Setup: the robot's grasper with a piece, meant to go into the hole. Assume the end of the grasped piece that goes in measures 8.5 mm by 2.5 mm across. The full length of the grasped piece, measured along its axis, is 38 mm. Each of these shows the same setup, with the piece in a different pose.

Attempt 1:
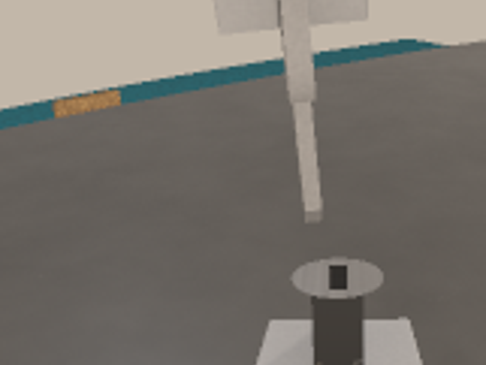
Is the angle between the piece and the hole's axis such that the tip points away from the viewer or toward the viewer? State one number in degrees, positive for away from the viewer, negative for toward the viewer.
2
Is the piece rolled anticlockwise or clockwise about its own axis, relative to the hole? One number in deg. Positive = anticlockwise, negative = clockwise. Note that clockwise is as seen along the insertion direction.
7
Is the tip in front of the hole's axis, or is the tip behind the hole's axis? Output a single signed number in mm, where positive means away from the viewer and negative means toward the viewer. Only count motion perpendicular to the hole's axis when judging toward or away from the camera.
1.4
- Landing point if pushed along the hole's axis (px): (315, 273)
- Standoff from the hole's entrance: 9.4 mm

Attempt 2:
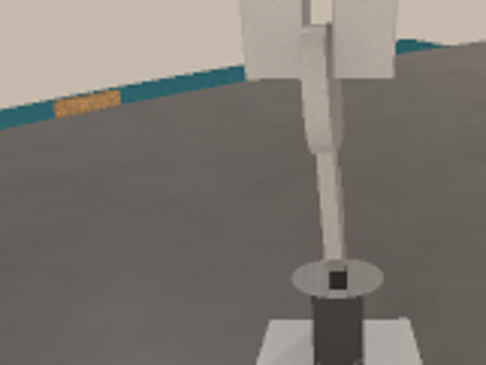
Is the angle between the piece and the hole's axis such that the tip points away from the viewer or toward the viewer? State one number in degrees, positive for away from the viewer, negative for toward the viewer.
-5
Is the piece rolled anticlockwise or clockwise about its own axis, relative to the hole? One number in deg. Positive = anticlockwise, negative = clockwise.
-5
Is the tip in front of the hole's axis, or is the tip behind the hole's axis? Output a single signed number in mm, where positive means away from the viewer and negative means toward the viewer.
-0.1
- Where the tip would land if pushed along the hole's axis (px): (337, 277)
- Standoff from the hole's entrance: 1.5 mm

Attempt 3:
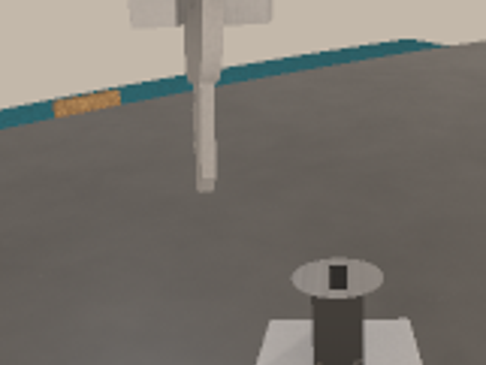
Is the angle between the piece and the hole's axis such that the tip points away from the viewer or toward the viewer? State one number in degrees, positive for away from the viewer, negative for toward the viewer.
-9
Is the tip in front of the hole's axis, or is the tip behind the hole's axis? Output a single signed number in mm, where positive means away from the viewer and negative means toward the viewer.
20.8
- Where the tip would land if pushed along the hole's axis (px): (208, 234)
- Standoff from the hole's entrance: 8.5 mm

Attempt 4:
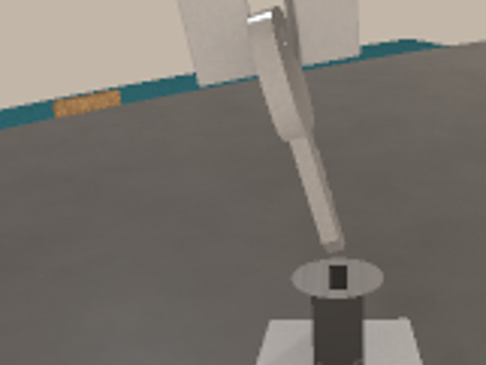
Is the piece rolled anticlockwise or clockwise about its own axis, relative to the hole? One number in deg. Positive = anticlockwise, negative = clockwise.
-1
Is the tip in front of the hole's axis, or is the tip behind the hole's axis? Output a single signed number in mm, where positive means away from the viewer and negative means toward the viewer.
0.1
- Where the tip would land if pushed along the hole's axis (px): (337, 277)
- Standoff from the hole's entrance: 4.9 mm

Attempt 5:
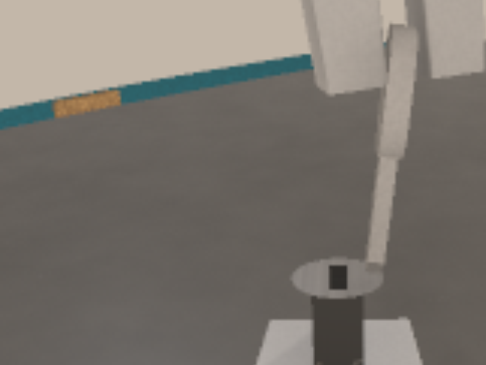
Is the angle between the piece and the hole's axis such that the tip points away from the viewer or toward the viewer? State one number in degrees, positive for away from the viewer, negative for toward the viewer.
-1
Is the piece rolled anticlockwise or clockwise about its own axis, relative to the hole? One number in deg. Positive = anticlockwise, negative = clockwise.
-2
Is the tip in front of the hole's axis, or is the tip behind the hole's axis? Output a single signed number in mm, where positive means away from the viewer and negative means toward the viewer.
-0.1
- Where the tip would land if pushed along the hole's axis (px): (373, 277)
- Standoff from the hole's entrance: 1.4 mm

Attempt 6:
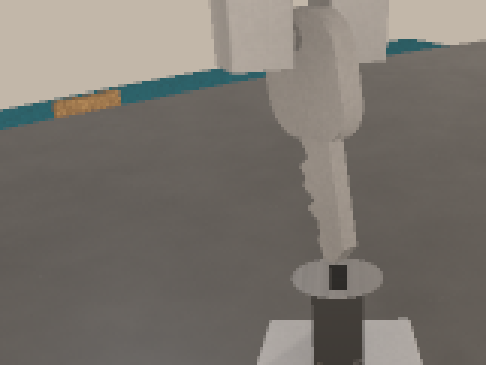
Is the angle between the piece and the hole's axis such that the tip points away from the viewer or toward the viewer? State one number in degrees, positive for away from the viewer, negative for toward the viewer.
0
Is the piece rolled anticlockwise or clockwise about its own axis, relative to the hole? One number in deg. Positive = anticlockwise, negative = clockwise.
38
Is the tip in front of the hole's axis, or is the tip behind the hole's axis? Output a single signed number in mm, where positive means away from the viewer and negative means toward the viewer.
-2.7
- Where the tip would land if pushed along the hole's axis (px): (336, 284)
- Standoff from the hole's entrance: 4.4 mm

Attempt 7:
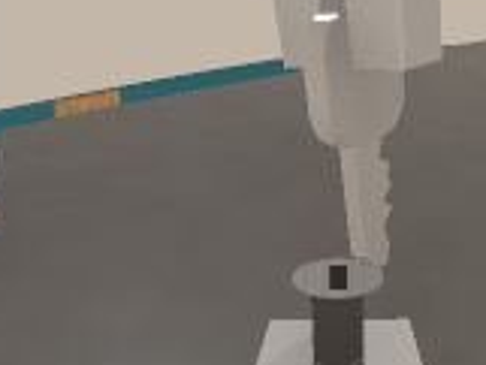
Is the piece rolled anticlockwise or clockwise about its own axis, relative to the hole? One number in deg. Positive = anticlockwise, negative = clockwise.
-35
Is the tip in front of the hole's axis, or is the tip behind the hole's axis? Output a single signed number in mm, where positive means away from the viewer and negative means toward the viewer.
-4.5
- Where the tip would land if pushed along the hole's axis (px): (376, 290)
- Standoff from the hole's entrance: 4.4 mm

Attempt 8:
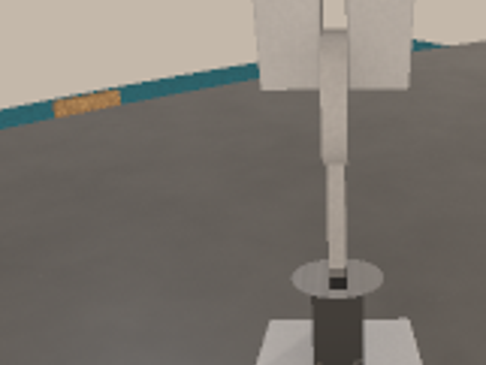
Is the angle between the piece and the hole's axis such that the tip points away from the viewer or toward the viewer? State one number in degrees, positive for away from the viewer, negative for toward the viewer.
0
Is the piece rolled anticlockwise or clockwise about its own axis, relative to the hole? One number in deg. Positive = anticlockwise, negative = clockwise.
0
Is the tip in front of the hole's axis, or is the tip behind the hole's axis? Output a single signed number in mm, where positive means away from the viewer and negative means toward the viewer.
0.0
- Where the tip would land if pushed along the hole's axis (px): (337, 277)
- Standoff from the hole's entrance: 0.6 mm
